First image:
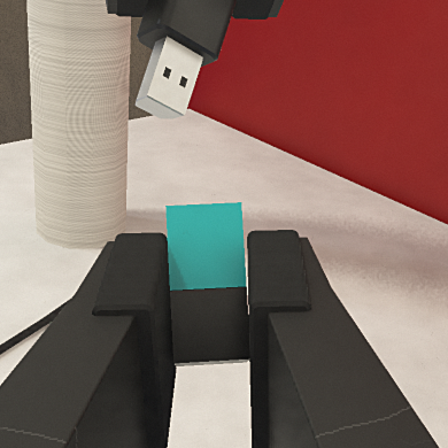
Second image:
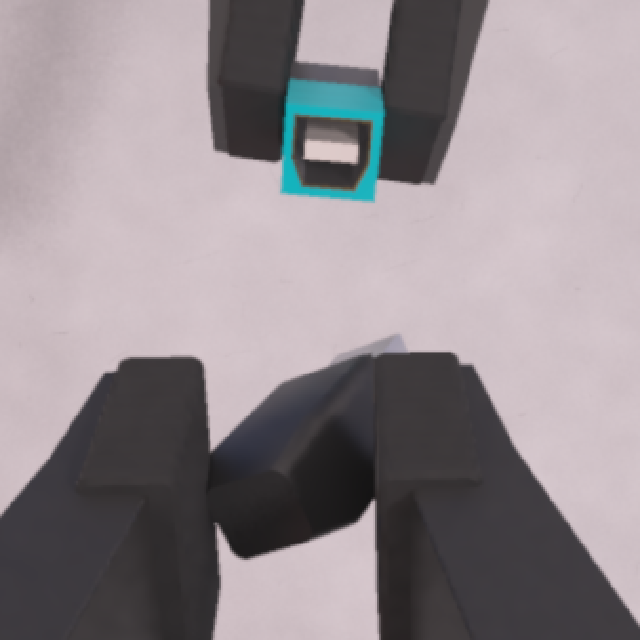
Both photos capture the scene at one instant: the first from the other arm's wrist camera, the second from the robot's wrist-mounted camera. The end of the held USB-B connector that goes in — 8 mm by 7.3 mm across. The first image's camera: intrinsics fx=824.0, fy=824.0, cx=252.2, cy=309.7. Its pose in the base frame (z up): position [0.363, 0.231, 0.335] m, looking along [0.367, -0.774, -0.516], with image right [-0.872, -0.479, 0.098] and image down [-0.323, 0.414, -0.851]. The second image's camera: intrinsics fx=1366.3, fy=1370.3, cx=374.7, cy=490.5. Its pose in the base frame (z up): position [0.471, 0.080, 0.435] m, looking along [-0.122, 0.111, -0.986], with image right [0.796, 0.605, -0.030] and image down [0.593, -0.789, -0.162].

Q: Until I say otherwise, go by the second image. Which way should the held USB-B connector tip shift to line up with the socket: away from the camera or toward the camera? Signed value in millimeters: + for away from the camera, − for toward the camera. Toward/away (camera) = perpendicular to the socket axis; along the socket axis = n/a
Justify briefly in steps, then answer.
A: The second image: tip at (382, 372), socket at (331, 153)
The first image: tip at (156, 109), socket at (203, 212)
Let g be the gap along the axis, d the offset away from the second image's camera, and s the offset to the right in the second image
s ≈ 5.0 mm
In the second image it looks 23.5 mm out along the axis: 0.26 g + 0.96 d - 0.06 s = 23.5
In the first image it looks 19.0 mm out along the axis: 0.97 g - 0.22 d + 0.03 s = 19.0
Solving: g = 23.6 mm, d = 18.4 mm
Final answer: -18.4
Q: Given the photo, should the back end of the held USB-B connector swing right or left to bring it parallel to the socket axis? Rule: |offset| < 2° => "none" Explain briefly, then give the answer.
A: Tip at (382, 372)
30 mm back along its center line: (280, 490)
If it were straight, that would be at (392, 505)
The difference has a component of 111.7 px left
At about 10.8 px/mm, that's 111.7 / 10.8 = 10.3 mm
Its back end leans asin(10.3 / 30) = 20° that way, so its tip points right
Final answer: right
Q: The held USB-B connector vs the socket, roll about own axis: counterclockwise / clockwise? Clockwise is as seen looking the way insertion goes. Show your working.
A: Across its tip, its midline runs from (369, 343) to (396, 401)
Matched to the socket, that would run from (385, 342) to (379, 402)
So it's rolled about 31° counterclockwise
Final answer: counterclockwise
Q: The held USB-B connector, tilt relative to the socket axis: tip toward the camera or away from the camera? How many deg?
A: away, 2°
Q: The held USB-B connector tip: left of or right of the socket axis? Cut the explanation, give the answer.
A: right
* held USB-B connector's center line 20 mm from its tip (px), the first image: (189, 10)
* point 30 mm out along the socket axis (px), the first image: (193, 31)
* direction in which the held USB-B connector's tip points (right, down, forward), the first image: [-0.29, 0.95, -0.13]
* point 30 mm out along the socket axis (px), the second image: (330, 233)
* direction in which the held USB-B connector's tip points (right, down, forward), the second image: [0.32, -0.44, 0.84]
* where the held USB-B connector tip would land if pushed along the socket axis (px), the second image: (377, 296)
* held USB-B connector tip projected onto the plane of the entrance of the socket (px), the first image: (162, 236)
